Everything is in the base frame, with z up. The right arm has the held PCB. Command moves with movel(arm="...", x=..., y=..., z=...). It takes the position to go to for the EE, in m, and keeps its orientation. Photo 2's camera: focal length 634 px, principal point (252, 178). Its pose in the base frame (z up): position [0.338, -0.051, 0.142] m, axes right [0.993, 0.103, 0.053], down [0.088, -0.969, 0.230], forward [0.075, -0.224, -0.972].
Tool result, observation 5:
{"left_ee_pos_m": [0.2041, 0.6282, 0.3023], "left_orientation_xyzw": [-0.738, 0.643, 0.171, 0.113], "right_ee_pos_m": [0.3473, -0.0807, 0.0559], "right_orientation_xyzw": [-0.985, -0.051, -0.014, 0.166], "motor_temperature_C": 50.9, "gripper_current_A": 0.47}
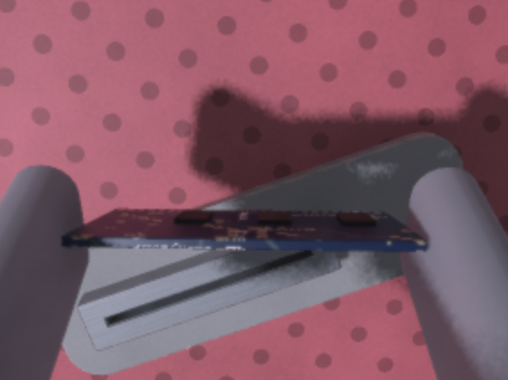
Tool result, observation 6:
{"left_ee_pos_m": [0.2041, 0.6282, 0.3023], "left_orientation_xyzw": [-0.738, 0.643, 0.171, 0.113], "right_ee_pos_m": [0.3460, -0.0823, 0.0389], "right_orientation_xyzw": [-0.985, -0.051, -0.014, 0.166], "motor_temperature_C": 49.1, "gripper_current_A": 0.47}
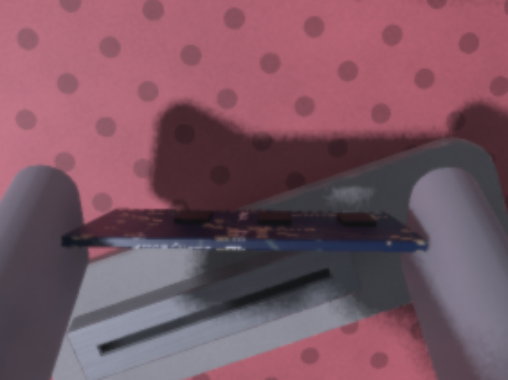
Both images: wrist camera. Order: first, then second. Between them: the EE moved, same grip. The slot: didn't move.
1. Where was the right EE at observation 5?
[0.3473, -0.0807, 0.0559]
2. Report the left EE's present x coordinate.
0.2041
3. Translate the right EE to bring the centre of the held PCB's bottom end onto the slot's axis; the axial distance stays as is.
movel(arm="right", x=0.3412, y=-0.1080, z=0.0389)
